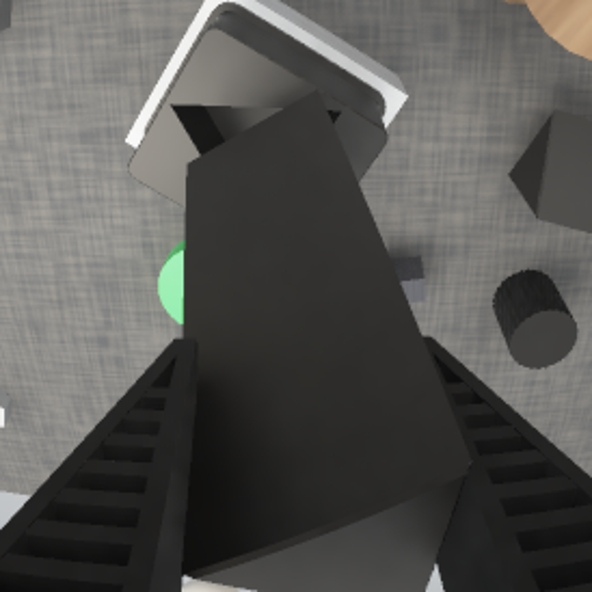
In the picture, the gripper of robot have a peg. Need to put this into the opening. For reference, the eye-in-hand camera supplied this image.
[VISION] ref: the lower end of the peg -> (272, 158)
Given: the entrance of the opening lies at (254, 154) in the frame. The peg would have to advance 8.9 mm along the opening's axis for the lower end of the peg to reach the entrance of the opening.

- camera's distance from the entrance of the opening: 15.6 cm
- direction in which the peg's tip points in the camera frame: [-0.08, -0.44, 0.89]
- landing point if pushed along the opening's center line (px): (275, 145)
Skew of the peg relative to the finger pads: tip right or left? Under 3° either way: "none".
left
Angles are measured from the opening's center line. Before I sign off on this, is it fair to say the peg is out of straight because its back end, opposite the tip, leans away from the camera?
Yes
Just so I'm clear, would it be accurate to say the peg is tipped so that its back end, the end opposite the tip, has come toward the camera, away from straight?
No
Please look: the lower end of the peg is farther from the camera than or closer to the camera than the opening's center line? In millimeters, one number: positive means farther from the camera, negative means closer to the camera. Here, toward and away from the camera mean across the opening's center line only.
-3.2
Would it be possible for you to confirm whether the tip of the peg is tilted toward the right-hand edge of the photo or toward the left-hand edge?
It is tilted toward the left-hand edge.
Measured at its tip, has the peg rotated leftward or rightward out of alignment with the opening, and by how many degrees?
Leftward, 10°
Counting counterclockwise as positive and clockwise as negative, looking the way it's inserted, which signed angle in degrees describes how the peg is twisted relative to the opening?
31°
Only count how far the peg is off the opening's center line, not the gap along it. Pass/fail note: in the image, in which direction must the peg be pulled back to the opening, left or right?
Left
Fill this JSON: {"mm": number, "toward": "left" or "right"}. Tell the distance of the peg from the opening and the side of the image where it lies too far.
{"mm": 4.2, "toward": "right"}
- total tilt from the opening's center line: 11°
